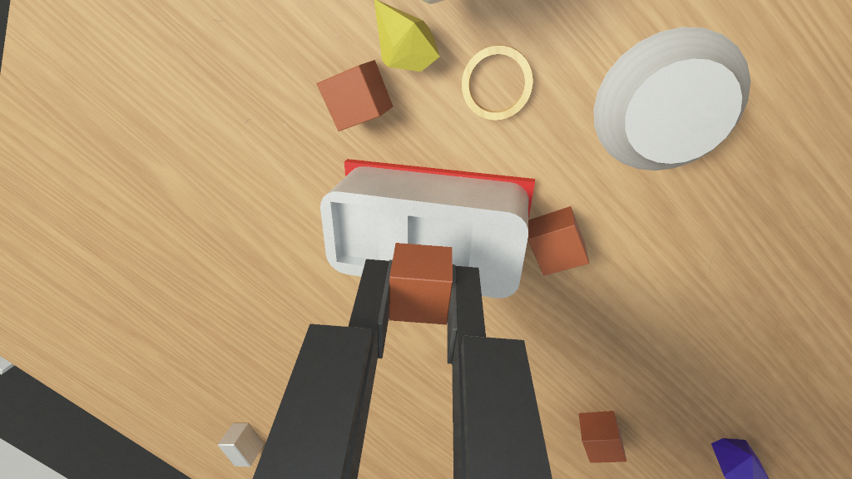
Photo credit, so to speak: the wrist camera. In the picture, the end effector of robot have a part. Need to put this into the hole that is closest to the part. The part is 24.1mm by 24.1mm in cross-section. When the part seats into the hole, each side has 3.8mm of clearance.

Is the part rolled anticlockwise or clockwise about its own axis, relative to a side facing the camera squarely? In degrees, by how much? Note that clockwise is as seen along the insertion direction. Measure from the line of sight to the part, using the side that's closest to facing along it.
0°

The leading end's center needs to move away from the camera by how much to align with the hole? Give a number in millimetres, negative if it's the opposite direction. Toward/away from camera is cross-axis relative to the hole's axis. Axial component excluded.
3.1

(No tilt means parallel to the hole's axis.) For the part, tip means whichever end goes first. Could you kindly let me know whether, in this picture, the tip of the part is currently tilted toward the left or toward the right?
The tip is tilted toward the left.

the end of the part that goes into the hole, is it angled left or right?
left

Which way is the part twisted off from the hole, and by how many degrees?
Clockwise, 3°

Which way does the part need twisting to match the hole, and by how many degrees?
Counterclockwise, 3°

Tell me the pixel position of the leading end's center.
(422,266)

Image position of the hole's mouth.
(438,247)

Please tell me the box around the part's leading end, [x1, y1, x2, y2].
[394, 242, 452, 288]

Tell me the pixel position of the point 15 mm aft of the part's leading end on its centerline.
(420,289)

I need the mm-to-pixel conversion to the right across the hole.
2.0

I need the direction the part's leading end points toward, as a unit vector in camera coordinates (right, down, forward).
[0.04, -0.58, 0.81]

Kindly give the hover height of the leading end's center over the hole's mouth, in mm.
23.4 mm

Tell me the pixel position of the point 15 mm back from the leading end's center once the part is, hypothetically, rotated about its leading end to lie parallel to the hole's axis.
(413,286)

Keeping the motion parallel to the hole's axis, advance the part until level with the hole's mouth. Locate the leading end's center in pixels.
(433,240)

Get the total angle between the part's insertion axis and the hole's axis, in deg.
12°
